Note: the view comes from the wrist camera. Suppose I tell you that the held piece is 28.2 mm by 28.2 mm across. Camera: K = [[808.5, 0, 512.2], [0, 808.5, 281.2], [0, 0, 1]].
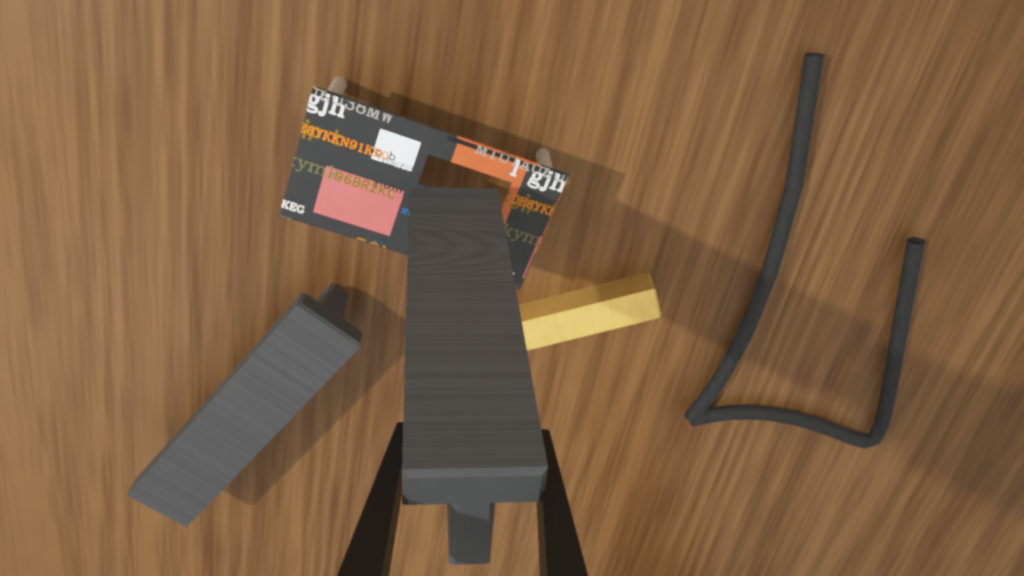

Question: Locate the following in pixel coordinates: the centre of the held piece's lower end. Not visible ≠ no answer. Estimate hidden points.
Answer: (452, 224)
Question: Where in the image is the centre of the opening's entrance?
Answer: (456, 207)
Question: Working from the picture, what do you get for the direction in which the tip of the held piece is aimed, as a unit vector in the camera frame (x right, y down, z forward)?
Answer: [-0.10, -0.54, 0.83]
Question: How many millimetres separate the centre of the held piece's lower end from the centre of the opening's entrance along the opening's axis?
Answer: 11 mm
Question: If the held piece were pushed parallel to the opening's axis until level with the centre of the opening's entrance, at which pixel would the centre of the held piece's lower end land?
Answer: (453, 211)
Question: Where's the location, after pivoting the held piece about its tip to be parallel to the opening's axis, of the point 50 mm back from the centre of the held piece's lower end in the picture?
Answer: (446, 302)
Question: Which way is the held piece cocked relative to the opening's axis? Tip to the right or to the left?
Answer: Left
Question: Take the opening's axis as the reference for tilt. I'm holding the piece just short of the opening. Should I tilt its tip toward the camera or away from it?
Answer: Away from the camera.
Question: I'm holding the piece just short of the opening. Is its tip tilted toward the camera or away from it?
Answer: Toward the camera.
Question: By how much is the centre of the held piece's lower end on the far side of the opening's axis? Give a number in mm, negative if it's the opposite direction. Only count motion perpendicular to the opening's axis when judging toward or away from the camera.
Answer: 2
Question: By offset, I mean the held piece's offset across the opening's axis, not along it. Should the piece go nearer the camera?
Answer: Yes
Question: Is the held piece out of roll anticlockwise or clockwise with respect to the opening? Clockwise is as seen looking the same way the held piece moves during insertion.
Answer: Anticlockwise
